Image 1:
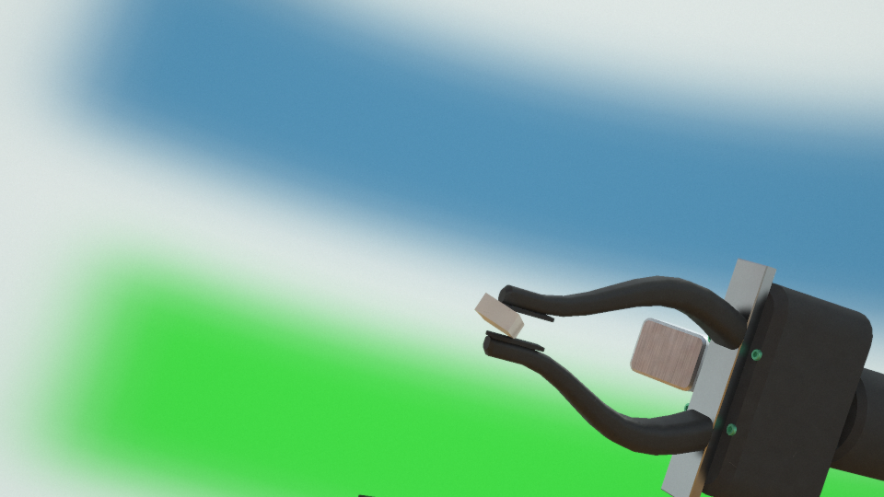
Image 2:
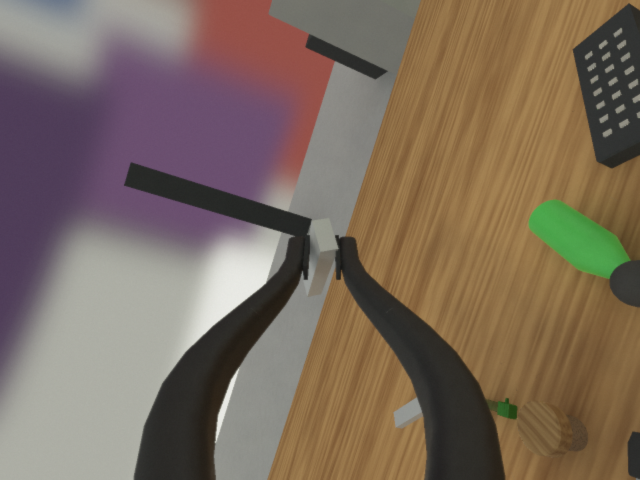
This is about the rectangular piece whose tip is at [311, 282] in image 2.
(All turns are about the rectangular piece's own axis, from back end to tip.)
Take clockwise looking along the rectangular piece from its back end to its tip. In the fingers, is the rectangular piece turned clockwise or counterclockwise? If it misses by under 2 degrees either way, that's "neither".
counterclockwise

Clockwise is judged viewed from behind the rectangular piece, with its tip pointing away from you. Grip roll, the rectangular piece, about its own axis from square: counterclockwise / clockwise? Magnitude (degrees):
15 degrees counterclockwise
